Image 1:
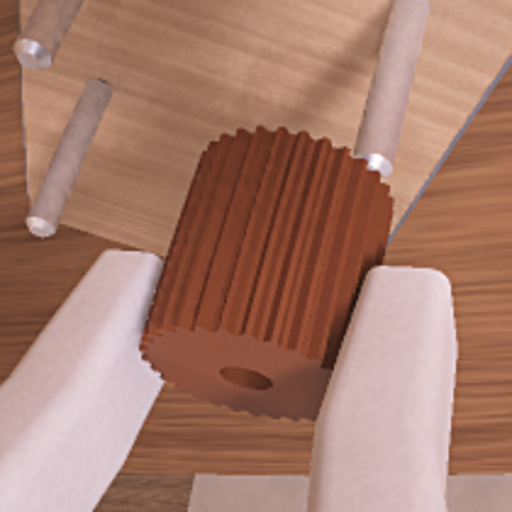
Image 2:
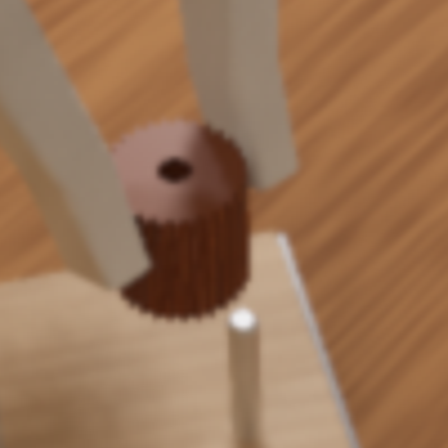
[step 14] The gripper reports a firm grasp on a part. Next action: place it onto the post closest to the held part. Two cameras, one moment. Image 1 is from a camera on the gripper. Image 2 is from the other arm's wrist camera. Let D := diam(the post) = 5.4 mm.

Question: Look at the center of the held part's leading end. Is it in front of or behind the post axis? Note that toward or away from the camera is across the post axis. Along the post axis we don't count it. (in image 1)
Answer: In front
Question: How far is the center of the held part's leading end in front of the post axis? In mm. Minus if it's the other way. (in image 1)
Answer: 6.2
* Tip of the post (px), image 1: x=369, y=173
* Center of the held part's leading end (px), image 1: x=295, y=189
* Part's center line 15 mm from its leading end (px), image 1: x=263, y=307
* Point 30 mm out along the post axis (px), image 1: x=321, y=397
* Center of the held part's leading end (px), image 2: x=182, y=270
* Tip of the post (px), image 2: x=242, y=318
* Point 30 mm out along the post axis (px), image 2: x=237, y=192
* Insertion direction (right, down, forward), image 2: [-0.02, 0.60, 0.80]
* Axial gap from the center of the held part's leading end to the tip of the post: 8.9 mm
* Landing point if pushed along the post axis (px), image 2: x=184, y=306
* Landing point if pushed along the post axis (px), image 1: x=313, y=128
